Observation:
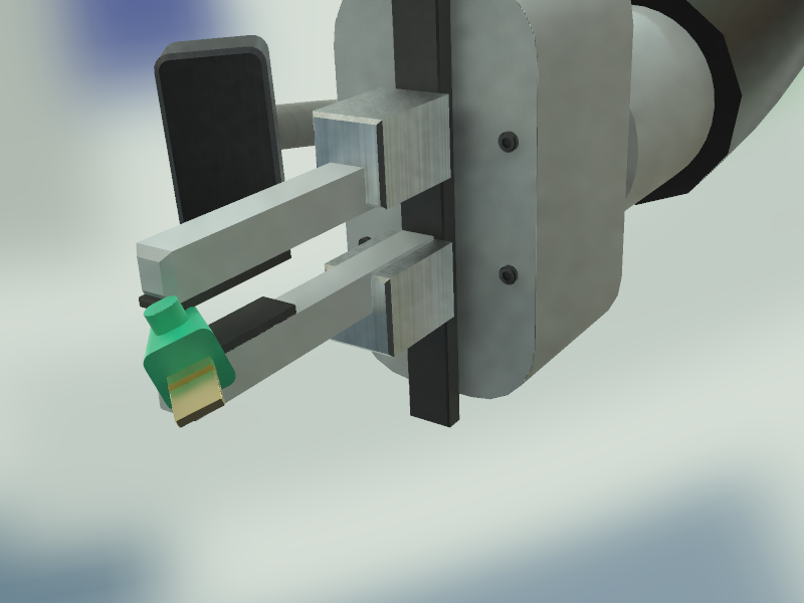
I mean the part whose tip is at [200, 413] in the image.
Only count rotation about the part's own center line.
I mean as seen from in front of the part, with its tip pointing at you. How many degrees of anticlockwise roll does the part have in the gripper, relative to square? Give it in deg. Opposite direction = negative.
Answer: 20
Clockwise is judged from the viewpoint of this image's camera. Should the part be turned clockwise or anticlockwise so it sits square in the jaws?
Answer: Clockwise
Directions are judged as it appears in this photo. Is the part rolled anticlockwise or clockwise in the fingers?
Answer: Anticlockwise
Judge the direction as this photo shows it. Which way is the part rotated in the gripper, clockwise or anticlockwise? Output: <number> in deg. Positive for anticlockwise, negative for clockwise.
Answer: 20
